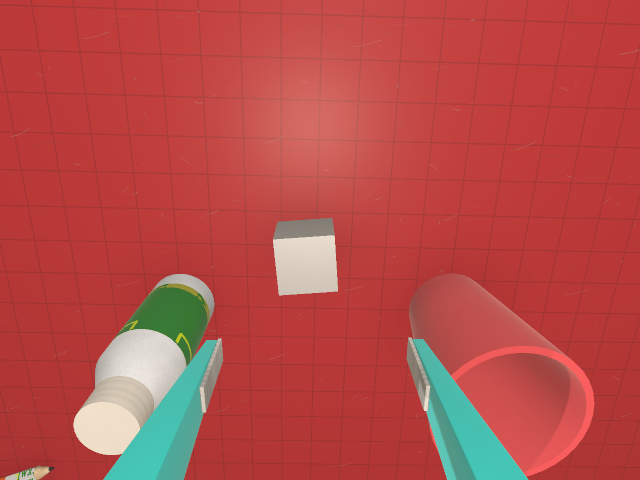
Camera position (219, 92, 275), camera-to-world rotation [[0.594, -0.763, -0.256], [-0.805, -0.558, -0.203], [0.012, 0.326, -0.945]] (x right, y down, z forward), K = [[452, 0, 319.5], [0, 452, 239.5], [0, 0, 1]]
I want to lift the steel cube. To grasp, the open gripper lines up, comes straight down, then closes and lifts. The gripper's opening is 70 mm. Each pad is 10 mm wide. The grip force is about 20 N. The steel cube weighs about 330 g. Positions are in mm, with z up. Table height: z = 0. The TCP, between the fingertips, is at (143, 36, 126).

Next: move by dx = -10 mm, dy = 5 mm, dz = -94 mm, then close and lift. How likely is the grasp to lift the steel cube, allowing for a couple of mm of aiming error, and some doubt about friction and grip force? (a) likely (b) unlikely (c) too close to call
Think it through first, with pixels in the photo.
Open fingertips: (237, 267) and (358, 266)
Their height above the table: 32 mm
Way in: clear.
The fingers overlap it by 3 mm from their tips.
Width at the pads: 34 mm
Once gripped, the pads press on it head-on.
Weight: about 330 g
Center of mass: (306, 255), 2 mm horizontally from the middle of where it's gripped
The pads can hold that.
Answer: a

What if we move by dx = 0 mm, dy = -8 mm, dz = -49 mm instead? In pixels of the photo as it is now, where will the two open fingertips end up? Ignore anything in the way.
(255, 300) and (399, 300)

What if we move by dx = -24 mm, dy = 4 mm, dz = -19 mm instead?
(192, 358) and (354, 357)

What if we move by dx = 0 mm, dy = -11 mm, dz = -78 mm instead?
(267, 280) and (395, 280)

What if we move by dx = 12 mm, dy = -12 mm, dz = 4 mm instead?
(265, 350) and (454, 348)

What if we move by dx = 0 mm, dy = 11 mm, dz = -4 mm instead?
(201, 328) and (383, 327)

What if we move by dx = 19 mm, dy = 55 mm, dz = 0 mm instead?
(116, 227) and (320, 227)

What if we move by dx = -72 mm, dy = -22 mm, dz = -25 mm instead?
(190, 448) and (335, 447)

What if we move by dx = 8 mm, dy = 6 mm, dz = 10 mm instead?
(214, 339) and (414, 338)
